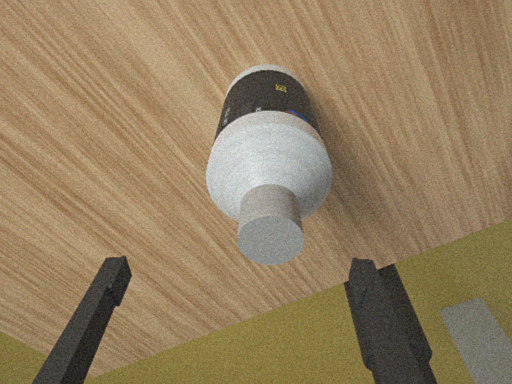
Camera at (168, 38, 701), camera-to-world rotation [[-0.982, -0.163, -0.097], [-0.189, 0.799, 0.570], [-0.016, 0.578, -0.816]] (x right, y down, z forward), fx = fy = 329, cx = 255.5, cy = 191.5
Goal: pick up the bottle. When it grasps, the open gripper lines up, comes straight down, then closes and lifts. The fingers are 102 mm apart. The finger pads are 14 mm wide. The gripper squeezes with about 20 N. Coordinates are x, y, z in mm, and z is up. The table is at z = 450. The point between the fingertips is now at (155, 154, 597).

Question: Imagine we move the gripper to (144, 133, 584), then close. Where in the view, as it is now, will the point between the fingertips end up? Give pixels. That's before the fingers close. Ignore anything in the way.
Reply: (271, 218)

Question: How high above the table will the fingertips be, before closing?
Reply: 134 mm

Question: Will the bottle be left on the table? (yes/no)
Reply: no

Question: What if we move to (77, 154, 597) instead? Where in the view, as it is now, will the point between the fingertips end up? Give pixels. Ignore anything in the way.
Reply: (396, 288)

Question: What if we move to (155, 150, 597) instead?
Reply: (240, 261)
